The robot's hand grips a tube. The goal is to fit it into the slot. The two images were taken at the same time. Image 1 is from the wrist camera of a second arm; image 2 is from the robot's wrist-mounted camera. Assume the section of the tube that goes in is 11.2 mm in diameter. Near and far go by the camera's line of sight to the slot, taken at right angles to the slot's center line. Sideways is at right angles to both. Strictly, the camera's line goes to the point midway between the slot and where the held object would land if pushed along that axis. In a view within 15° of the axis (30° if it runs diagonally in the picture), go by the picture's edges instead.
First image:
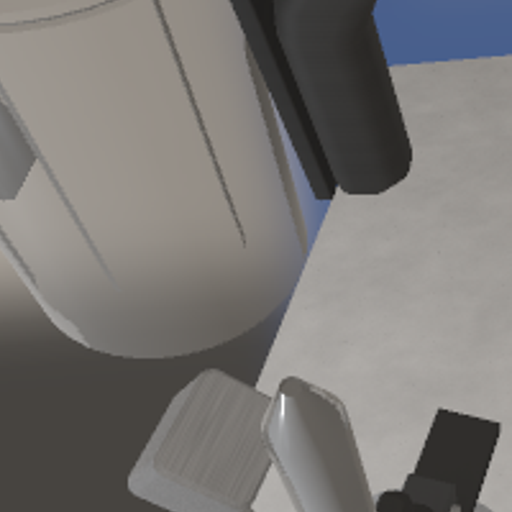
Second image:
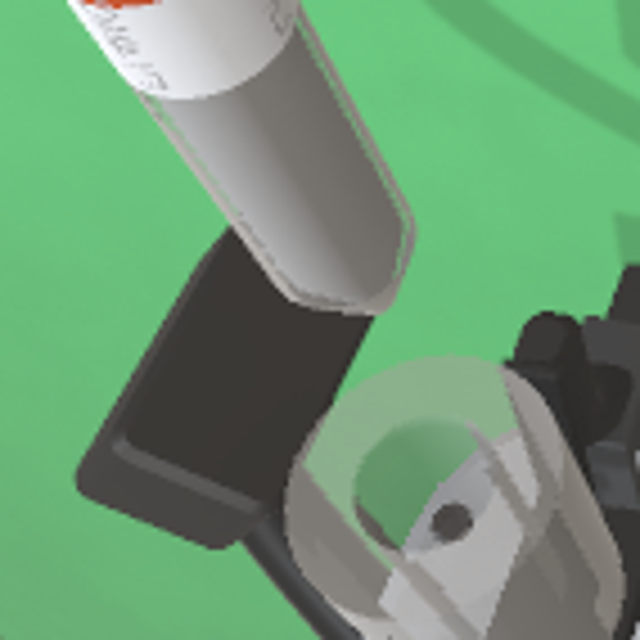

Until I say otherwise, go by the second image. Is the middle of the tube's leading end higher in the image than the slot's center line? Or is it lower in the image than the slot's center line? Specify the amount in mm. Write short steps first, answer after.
Tip at (377, 299), slot at (425, 481)
Gap along the axis ≈ 26.4 mm
Pushed straight in, it lands at (452, 419)
Its miss has a component of 63.7 px up in the image
Scale that way ≈ 10.48 px/mm
Offset = 63.7 / 10.48 = 6.1 mm
So: Higher, 6.1 mm
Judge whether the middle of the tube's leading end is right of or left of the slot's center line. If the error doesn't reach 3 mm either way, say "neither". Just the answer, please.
neither
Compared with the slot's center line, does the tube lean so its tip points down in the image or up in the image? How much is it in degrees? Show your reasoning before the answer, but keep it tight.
Tip at (377, 299)
30 mm back along its center line: (258, 108)
If it were straight, that would be at (258, 108)
The difference has a component of 0.0 px up in the image
At about 13.1 px/mm, that's 0.0 / 13.1 = 0.0 mm
Its back end leans asin(0.0 / 30) = 0° that way
So: 0°
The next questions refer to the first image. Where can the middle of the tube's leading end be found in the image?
(290, 385)
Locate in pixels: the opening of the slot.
(176, 252)
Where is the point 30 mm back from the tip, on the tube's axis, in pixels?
(328, 486)
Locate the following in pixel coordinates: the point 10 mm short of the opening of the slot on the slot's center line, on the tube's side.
(202, 309)
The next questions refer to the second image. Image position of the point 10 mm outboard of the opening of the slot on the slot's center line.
(397, 442)
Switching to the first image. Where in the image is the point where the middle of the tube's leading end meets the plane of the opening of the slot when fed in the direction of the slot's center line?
(240, 254)
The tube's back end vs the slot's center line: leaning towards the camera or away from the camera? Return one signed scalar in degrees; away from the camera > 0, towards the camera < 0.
0
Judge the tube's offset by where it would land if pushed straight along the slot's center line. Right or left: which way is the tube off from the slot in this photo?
It's off to the right.
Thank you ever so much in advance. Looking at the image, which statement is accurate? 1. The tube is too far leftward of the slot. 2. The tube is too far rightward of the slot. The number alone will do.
2
